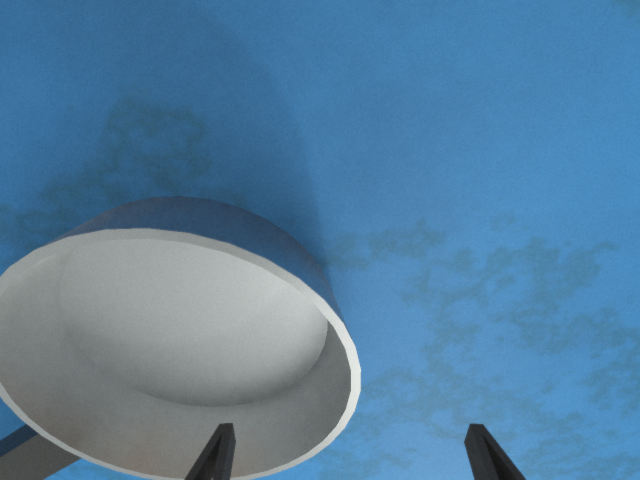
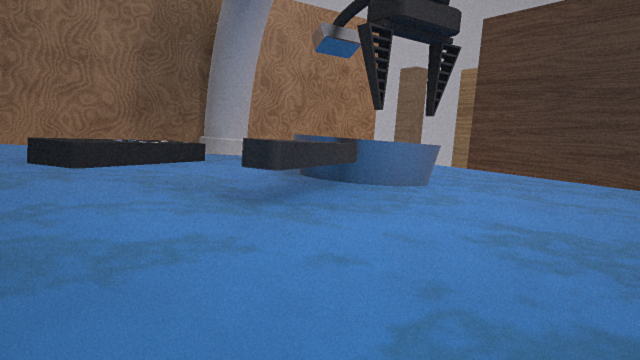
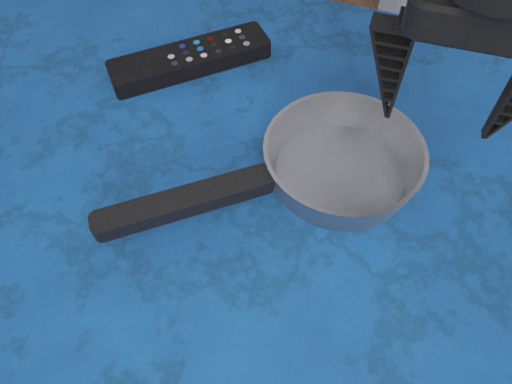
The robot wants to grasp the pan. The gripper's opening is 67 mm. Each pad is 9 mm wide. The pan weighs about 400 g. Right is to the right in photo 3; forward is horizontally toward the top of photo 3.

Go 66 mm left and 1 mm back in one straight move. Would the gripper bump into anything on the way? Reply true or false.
false
